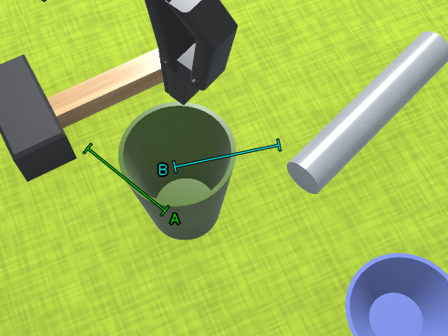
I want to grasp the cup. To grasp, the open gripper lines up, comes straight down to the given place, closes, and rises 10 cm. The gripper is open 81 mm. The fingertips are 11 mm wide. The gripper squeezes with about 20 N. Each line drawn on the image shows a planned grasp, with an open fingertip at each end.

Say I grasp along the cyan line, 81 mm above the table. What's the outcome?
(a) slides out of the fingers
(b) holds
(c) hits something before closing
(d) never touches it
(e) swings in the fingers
b
